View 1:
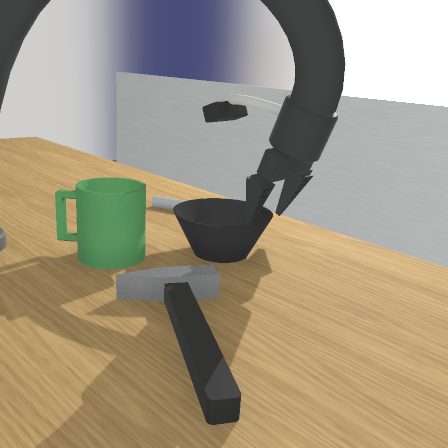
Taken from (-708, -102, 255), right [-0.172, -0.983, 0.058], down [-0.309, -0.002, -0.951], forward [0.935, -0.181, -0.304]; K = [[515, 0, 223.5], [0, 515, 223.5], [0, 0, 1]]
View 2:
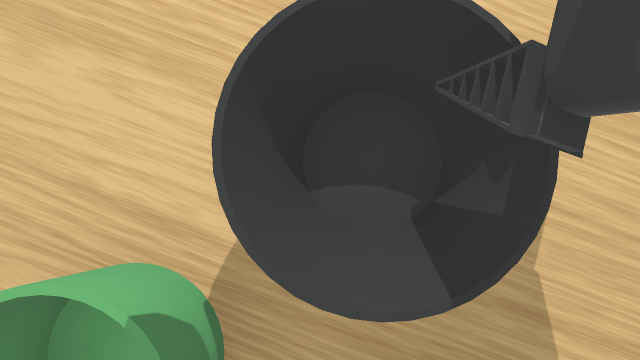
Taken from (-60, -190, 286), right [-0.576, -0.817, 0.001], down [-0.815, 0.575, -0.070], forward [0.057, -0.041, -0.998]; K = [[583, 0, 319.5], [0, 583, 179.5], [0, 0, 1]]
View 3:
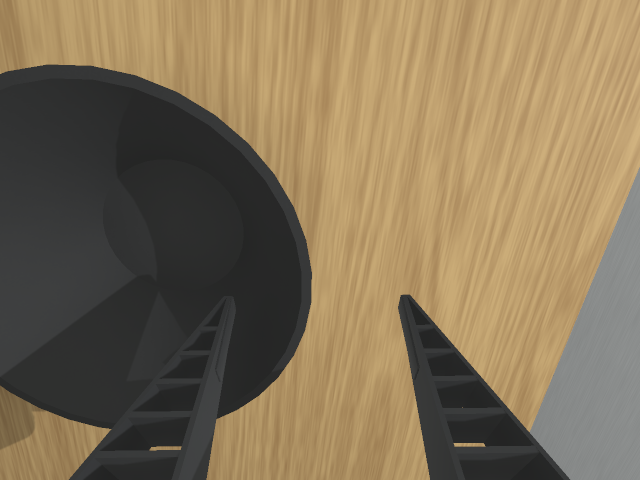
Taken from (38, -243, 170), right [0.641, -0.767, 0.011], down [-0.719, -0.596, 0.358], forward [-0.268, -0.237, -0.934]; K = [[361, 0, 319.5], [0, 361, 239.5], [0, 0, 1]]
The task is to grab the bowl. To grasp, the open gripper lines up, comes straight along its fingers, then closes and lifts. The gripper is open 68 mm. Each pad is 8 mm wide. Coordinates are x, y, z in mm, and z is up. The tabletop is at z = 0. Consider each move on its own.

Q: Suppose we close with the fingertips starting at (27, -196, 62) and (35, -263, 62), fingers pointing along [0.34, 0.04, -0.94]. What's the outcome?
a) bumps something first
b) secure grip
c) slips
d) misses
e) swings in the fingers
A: d

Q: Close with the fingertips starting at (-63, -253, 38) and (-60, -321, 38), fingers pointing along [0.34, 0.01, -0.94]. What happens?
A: It swings in the fingers, since they grip too far from its center of mass.
